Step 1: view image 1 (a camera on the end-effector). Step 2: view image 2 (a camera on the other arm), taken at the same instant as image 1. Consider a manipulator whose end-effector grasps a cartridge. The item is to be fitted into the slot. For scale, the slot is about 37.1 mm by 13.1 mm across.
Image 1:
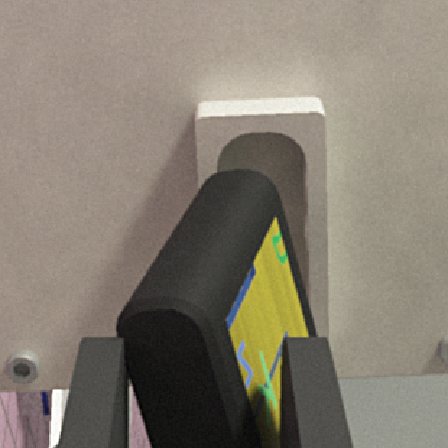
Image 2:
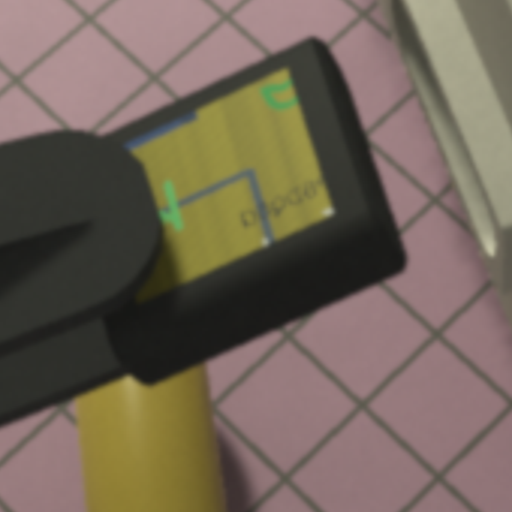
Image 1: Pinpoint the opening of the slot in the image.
[264, 248]
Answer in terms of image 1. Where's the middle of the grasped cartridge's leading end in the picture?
[264, 283]
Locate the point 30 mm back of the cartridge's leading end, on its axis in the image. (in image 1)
[208, 410]
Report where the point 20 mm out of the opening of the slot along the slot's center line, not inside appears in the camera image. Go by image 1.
[272, 320]
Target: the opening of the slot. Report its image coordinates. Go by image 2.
[441, 119]
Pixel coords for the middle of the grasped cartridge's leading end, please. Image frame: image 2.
[363, 147]
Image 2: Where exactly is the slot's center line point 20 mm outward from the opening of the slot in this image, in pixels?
[287, 170]
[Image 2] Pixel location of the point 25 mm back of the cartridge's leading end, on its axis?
[183, 231]
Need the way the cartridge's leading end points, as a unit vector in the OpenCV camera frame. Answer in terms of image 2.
[0.90, -0.41, -0.14]
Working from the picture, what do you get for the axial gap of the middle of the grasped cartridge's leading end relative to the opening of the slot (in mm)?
10.1 mm
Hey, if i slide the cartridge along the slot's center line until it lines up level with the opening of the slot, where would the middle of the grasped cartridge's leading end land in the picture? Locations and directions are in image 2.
[441, 121]
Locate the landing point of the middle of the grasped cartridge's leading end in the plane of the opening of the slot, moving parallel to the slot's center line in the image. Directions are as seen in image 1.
[261, 248]
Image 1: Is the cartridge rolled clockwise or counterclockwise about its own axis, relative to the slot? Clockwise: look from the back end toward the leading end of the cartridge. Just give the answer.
Counterclockwise
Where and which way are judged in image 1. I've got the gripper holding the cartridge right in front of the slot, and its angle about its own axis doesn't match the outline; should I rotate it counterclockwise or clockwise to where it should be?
Rotate it 13° clockwise.
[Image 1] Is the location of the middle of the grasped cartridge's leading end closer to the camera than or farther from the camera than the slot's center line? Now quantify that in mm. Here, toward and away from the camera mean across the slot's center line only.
0.0 mm
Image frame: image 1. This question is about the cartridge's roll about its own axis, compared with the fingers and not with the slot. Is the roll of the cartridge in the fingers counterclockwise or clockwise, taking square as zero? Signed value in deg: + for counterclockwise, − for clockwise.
16
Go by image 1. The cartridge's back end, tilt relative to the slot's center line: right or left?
Left
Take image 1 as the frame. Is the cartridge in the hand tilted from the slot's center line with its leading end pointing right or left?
Right
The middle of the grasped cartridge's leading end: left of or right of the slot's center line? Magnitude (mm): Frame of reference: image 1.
Left, 0.5 mm
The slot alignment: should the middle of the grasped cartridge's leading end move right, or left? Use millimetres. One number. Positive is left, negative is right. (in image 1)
-0.5
